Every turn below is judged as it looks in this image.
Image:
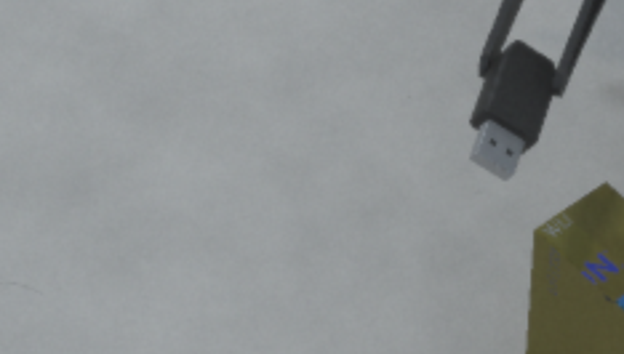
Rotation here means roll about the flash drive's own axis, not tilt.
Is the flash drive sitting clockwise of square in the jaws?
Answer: yes
